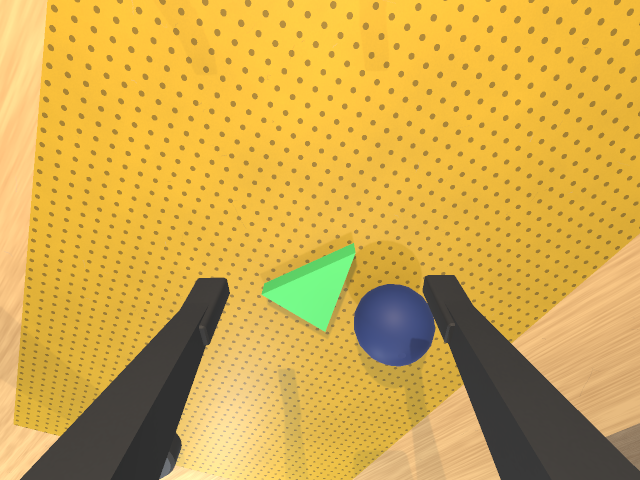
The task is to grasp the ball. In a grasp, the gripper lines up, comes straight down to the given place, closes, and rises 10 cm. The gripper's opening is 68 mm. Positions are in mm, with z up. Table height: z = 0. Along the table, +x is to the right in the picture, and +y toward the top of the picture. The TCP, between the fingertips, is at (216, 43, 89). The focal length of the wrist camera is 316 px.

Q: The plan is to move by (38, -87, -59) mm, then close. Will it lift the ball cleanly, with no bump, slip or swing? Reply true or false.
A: true

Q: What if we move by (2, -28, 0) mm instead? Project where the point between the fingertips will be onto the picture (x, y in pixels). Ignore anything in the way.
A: (329, 340)

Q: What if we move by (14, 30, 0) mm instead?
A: (373, 206)
